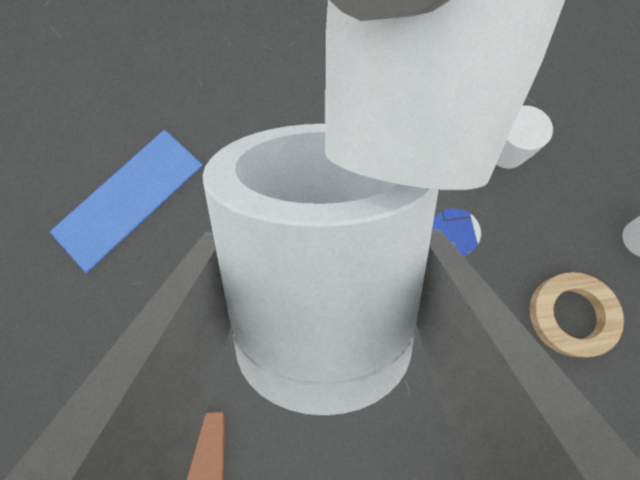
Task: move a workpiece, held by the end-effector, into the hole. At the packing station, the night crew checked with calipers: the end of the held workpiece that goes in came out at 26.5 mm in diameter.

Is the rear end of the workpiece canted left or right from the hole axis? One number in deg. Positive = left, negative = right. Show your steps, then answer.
Leading end at (404, 163)
10 mm back along its center line: (420, 89)
If it were straight, that would be at (412, 91)
The difference has a component of 9.2 px right
At about 7.81 px/mm, that's 9.2 / 7.81 = 1.2 mm
Its rear end leans asin(1.2 / 10) = 7° that way, so its leading end points left
So: -7
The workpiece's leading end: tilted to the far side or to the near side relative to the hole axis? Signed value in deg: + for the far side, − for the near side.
-11
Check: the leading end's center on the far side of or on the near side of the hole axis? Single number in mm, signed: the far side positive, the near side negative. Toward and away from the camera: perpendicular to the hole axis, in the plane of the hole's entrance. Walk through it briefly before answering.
Leading end at (404, 163), hole at (321, 161)
Gap along the axis ≈ 2.6 mm
Pushed straight in, it lands at (403, 180)
Its miss has a component of 16.2 px to the near side
Scale that way ≈ 2.79 px/mm
Offset = 16.2 / 2.79 = 5.8 mm
So: -5.8
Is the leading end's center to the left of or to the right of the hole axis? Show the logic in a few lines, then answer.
Leading end at (404, 163), hole at (321, 161)
Gap along the axis ≈ 2.6 mm
Pushed straight in, it lands at (403, 180)
Its miss has a component of 82.6 px right
Scale that way ≈ 6.58 px/mm
Offset = 82.6 / 6.58 = 12.6 mm
So: right
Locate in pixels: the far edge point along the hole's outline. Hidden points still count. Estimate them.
(328, 132)
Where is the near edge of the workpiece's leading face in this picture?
(415, 186)
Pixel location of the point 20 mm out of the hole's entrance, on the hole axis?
(319, 21)
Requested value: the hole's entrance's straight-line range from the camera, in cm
6.8 cm
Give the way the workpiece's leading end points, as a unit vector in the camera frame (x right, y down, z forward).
[-0.12, 0.90, 0.41]
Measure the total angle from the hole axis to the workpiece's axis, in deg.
13
